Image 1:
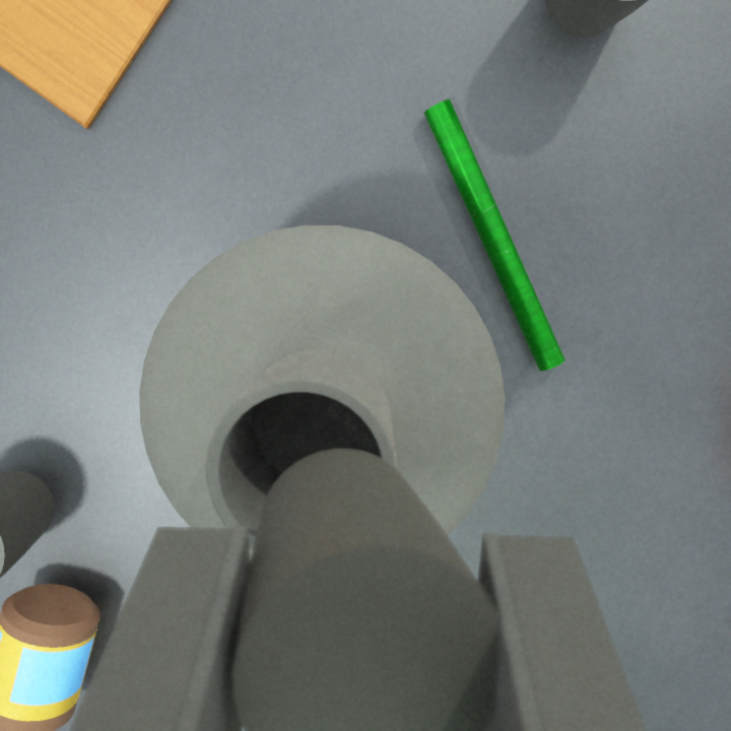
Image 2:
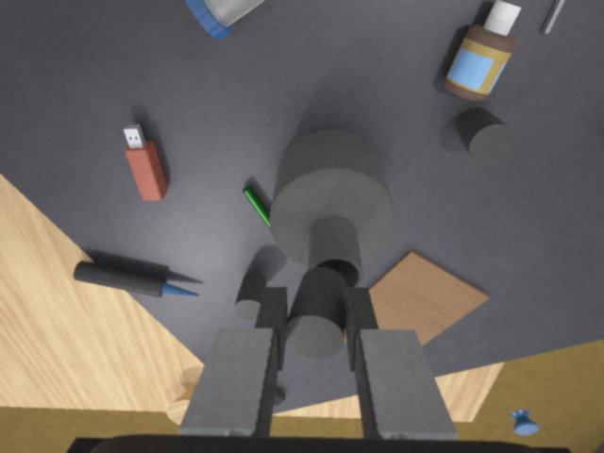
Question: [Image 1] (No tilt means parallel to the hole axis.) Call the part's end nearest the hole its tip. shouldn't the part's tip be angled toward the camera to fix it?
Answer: no
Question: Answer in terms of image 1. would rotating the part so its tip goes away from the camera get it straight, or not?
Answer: yes
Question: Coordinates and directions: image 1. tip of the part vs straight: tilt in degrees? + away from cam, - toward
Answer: -2°
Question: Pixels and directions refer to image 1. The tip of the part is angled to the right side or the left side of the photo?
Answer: It is angled to the left side.
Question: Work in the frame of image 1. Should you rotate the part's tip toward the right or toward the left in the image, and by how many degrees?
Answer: Toward the right, 8°
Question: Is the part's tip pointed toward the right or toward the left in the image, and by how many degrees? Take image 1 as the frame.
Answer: Toward the left, 8°
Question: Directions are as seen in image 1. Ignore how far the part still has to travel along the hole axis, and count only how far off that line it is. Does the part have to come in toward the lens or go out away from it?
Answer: in
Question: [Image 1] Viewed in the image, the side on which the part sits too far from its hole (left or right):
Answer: Right
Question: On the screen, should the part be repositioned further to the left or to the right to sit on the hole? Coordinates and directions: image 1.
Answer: It should be repositioned further to the left.
